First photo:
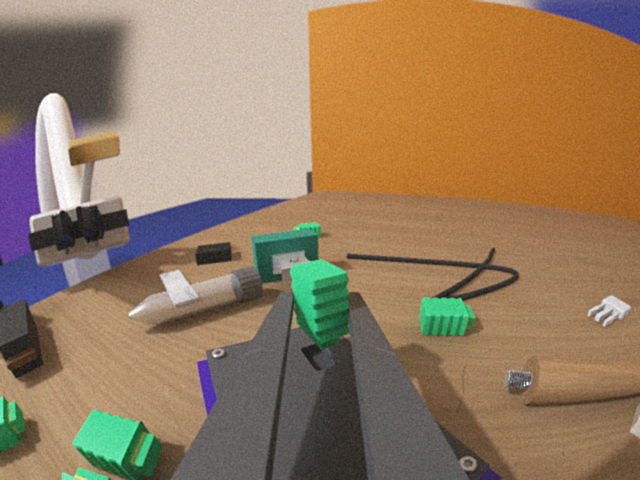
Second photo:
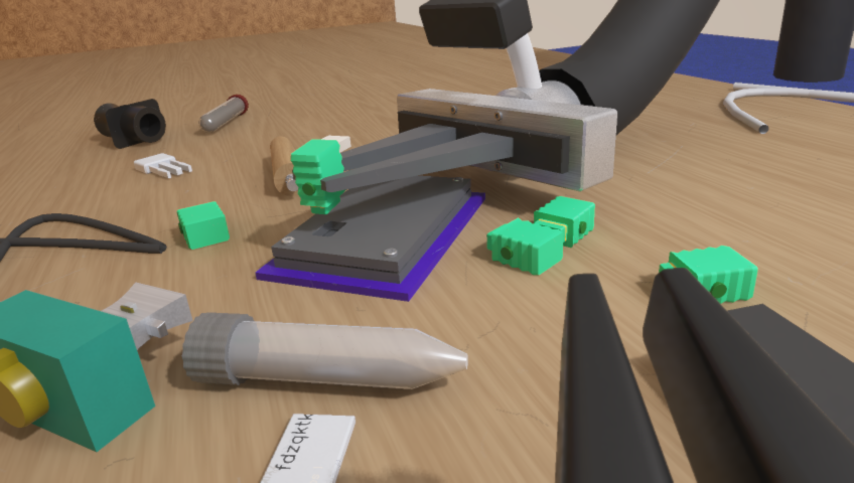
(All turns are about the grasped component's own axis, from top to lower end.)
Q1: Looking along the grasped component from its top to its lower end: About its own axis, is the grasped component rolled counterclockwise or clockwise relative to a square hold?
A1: counterclockwise

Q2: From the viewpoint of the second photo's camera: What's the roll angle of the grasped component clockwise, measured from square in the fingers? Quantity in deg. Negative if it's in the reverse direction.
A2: -27

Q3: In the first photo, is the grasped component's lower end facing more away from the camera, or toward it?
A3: away

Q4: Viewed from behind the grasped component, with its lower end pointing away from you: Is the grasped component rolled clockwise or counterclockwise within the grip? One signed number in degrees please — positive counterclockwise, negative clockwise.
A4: +27
